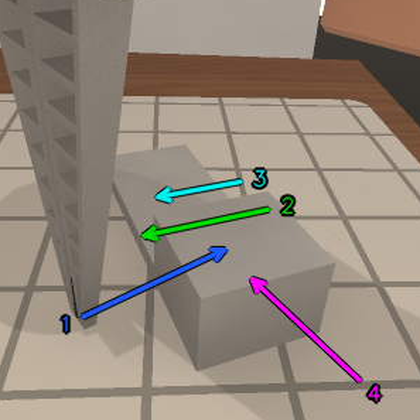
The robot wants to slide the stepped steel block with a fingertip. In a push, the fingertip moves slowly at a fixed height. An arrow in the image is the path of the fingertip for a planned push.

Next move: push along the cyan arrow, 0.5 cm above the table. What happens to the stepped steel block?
It slides, and turns counterclockwise by about 25° (seen from above).

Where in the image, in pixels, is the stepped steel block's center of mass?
(209, 243)

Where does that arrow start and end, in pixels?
From (240, 181) to (158, 197)
